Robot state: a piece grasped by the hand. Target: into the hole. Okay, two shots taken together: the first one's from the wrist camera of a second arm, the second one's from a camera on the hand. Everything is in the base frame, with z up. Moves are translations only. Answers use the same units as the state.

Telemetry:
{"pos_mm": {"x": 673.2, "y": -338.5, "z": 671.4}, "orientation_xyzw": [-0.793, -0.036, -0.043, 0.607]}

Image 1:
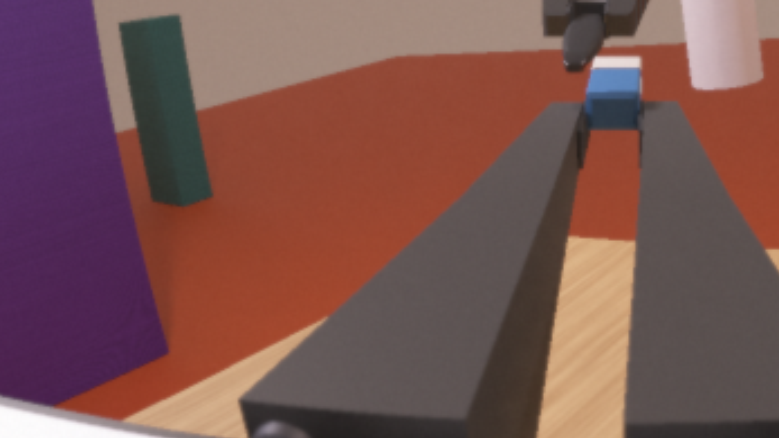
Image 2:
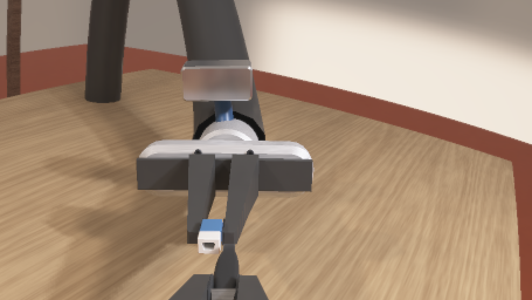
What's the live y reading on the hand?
-338.5

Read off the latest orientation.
[-0.793, -0.036, -0.043, 0.607]
